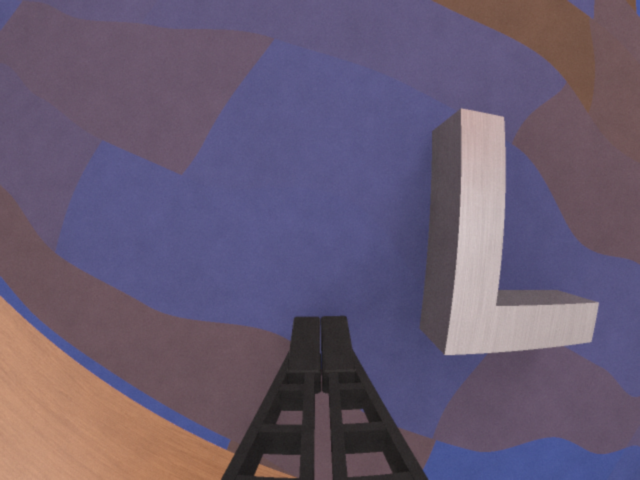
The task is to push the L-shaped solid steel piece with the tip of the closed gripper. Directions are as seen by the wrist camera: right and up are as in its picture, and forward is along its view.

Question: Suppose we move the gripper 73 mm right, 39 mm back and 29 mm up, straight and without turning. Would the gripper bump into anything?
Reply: Yes.

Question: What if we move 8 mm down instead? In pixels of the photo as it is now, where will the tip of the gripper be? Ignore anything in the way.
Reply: [320, 346]
